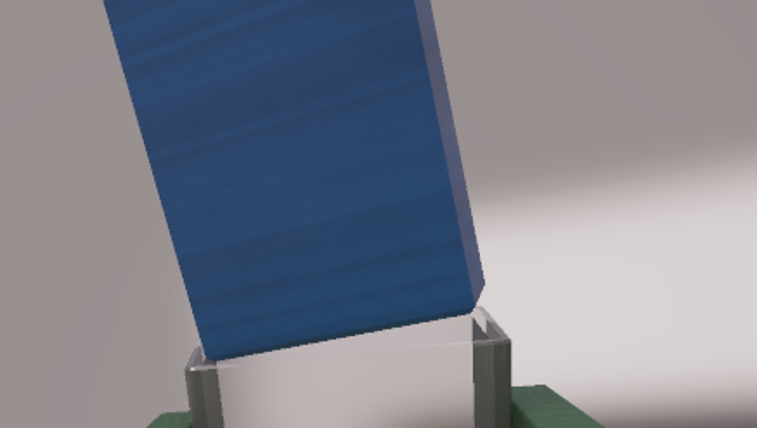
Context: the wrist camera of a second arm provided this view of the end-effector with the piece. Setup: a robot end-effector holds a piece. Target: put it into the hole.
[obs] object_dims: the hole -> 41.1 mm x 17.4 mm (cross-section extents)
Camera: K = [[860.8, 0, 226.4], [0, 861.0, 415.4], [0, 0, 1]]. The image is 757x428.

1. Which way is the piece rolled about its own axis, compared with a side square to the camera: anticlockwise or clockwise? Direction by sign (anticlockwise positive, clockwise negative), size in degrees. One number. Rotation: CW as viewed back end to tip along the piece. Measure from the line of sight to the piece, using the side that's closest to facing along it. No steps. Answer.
-16.4

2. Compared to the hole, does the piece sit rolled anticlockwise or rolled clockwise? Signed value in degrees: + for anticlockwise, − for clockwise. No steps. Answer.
-15.4

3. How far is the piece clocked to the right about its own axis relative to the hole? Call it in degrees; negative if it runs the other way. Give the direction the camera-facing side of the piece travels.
-15.4

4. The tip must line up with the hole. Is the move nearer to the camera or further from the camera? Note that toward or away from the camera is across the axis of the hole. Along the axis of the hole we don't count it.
Further

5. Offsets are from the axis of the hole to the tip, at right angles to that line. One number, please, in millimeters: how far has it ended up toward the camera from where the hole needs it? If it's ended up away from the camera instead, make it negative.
+9 mm

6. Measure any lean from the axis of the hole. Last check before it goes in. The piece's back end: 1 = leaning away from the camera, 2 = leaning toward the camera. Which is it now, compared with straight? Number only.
1

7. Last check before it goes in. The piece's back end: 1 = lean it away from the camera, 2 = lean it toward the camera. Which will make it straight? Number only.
2

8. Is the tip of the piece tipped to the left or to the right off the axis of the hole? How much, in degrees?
9.1° right

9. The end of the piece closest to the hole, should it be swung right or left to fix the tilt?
It should be swung left.

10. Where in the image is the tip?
(344, 328)

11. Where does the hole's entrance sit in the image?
(341, 334)

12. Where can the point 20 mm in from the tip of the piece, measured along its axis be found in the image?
(310, 185)

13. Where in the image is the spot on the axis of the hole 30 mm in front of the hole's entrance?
(325, 125)

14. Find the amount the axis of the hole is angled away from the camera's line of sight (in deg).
75.3

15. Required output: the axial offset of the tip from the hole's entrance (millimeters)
3

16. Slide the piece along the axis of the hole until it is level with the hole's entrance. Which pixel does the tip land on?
(346, 350)

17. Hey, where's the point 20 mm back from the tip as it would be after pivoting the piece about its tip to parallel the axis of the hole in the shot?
(334, 181)
